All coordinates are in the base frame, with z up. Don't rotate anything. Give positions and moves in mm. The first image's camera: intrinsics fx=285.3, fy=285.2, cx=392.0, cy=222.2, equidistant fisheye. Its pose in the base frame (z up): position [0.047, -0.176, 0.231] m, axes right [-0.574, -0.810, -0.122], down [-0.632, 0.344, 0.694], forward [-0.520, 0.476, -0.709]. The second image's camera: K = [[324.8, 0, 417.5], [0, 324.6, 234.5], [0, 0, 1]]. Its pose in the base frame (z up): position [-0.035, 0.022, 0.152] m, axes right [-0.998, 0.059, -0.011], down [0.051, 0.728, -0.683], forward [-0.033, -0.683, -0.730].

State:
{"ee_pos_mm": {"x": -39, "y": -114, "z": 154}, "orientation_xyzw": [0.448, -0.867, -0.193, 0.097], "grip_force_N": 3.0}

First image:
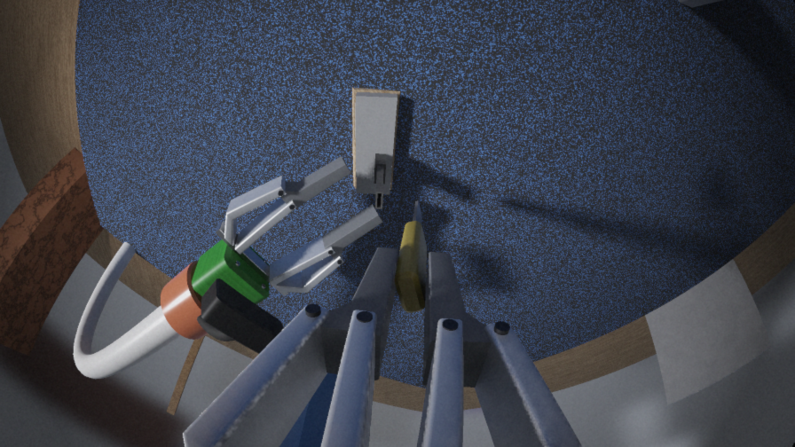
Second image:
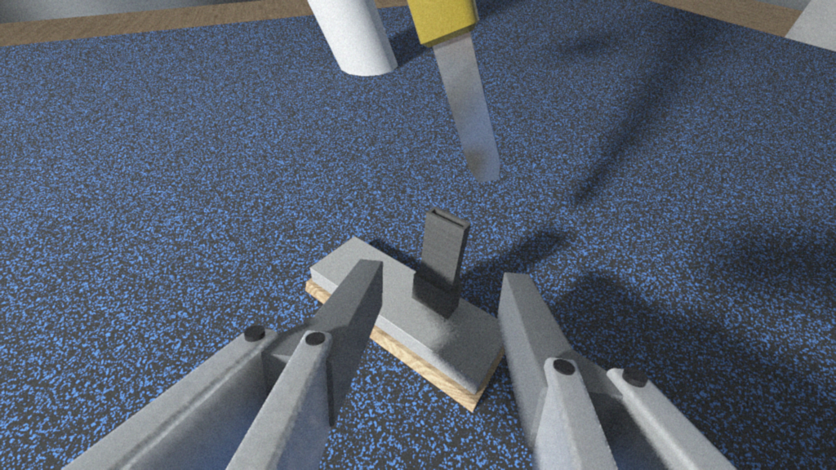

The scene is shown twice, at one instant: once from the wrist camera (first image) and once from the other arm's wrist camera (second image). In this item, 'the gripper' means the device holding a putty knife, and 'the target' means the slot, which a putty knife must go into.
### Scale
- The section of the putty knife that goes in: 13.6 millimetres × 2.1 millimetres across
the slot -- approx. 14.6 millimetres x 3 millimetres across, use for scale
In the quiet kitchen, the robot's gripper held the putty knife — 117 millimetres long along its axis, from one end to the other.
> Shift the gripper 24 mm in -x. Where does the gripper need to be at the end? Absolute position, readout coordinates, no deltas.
{"x": -63, "y": -114, "z": 154}
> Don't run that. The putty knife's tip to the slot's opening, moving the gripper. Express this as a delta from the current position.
{"x": 21, "y": 23, "z": 1}
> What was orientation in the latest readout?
[0.448, -0.867, -0.193, 0.097]
